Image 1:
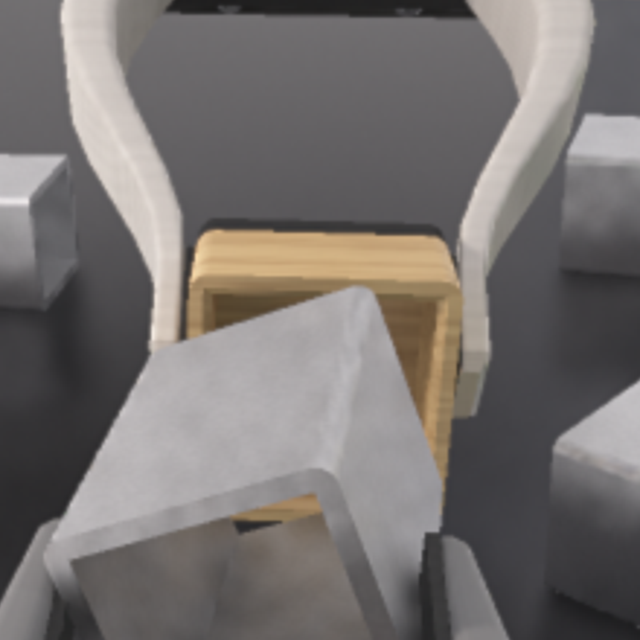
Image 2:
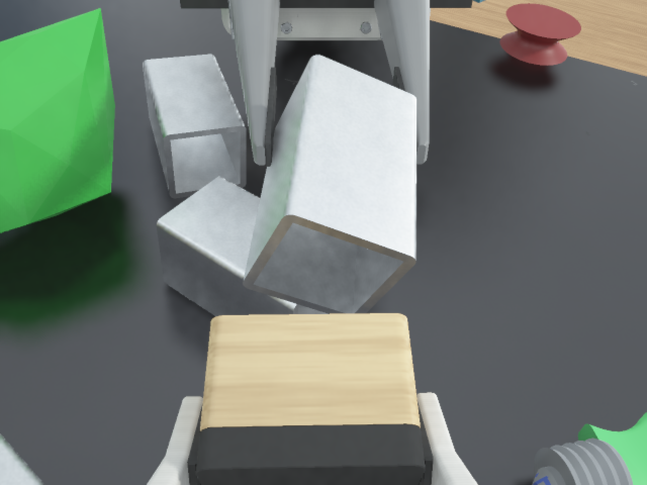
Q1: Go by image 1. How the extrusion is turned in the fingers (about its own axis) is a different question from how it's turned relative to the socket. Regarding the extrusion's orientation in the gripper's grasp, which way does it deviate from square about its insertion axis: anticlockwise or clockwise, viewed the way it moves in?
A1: Anticlockwise
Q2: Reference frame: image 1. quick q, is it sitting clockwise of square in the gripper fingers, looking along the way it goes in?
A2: no
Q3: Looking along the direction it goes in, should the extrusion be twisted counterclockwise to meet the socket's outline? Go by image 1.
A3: No.
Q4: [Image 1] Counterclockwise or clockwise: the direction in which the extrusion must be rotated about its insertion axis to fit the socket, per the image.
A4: clockwise
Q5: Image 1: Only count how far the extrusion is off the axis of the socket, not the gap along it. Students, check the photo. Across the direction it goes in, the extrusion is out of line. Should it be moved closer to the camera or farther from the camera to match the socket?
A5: Farther
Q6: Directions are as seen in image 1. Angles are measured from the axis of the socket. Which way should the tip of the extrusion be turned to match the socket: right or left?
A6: Left
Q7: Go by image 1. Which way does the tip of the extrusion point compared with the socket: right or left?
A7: Right
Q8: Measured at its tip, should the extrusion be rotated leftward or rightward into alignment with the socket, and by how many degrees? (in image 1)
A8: Leftward, 6.6°
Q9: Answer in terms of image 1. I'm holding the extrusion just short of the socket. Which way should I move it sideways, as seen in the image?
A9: Right.
